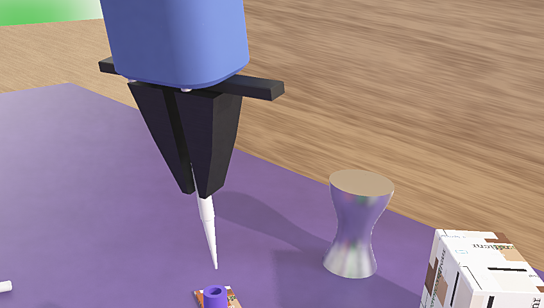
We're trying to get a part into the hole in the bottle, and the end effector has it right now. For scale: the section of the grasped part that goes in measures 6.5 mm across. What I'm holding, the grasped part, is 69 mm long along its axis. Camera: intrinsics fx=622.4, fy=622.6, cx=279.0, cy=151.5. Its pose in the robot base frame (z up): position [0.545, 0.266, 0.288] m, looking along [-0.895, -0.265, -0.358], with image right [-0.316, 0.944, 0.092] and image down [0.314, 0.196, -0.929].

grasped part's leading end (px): (216, 268)
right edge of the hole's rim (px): (221, 290)
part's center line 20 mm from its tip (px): (211, 239)
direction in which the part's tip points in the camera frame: [0.09, 0.89, 0.45]
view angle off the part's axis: 54 degrees
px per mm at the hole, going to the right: 1.7
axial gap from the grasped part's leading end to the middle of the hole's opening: 15.7 mm
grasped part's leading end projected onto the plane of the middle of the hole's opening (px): (216, 292)

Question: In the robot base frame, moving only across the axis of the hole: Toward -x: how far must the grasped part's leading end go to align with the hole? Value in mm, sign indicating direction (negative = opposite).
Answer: 0.7

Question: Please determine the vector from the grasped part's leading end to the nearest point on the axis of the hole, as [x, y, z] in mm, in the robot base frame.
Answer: [-0.7, -1.5, -0.1]

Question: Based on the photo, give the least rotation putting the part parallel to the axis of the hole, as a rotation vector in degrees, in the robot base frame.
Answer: [-3, -8, -1]

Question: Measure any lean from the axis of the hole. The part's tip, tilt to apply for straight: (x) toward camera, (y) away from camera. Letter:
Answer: x

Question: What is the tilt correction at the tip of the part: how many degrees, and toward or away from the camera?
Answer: 6° toward the camera

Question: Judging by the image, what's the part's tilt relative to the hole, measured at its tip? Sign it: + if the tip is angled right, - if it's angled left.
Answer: 6°

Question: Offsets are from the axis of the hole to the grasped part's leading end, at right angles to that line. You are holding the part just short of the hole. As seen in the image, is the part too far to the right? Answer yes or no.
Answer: Yes

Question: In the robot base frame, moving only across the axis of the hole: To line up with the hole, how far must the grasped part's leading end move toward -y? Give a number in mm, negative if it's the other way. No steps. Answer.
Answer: 1.5
